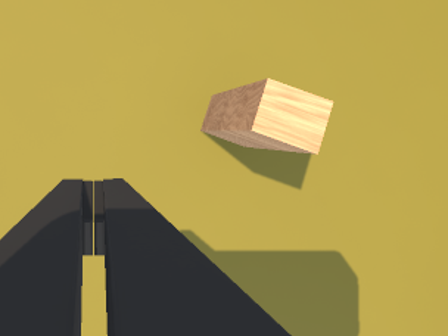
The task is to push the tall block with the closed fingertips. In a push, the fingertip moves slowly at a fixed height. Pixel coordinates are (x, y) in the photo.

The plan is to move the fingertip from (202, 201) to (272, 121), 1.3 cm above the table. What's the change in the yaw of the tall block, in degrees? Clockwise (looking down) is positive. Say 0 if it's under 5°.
-55
